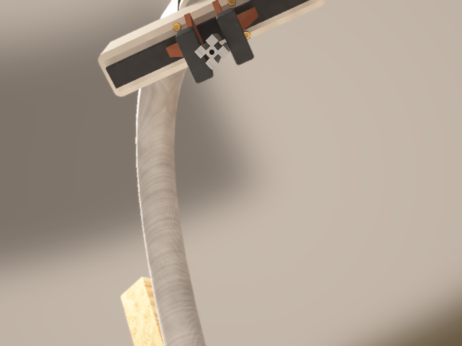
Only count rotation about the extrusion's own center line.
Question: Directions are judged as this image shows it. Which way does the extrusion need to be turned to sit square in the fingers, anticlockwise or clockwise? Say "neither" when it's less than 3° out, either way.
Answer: clockwise
